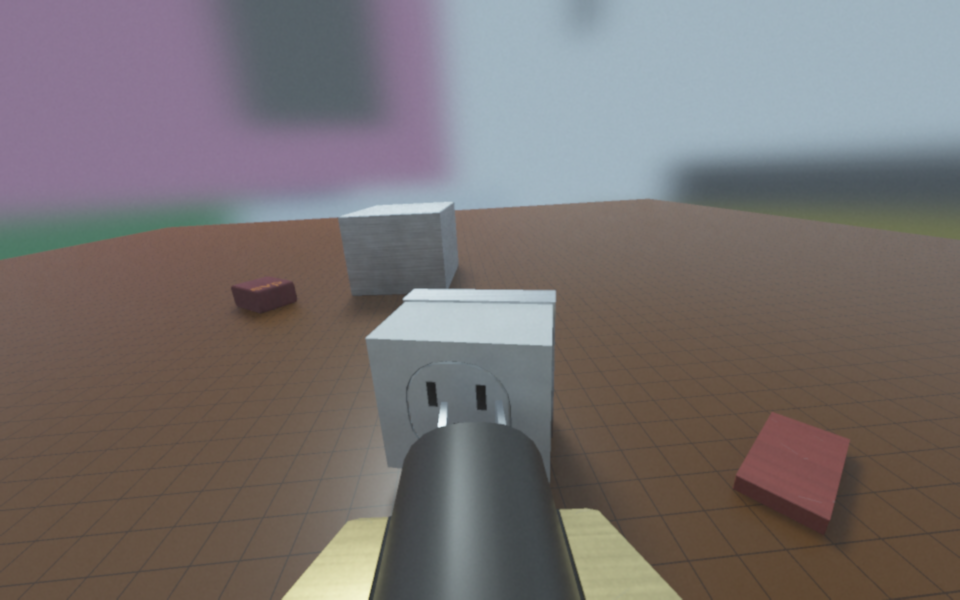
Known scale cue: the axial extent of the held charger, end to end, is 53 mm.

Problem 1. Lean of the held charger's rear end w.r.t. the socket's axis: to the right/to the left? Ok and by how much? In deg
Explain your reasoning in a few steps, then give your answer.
Tip at (472, 429)
30 mm back along its center line: (475, 550)
If it were straight, that would be at (434, 550)
The difference has a component of 38.4 px to the right
At about 6.15 px/mm, that's 38.4 / 6.15 = 6.2 mm
Its rear end leans asin(6.2 / 30) = 12° that way, so its tip points to the left
So: right, 12°

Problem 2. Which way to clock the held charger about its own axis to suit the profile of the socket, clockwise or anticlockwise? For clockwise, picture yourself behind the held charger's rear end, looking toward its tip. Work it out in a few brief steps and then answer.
Across its tip, its midline runs from (442, 430) to (501, 428)
Matched to the socket, that would run from (442, 431) to (501, 427)
So it's rolled about 2° clockwise
So: anticlockwise

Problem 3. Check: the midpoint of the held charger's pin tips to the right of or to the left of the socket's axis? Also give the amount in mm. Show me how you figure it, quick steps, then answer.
Tip at (472, 429), socket at (457, 413)
Gap along the axis ≈ 4.5 mm
Pushed straight in, it lands at (476, 417)
Its miss has a component of 18.8 px to the right
Scale that way ≈ 3.96 px/mm
Offset = 18.8 / 3.96 = 4.7 mm
So: right, 4.7 mm

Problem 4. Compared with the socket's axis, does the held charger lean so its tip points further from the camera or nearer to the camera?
further
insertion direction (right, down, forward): [0.19, -0.34, 0.92]
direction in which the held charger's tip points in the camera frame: [-0.04, -0.32, 0.95]
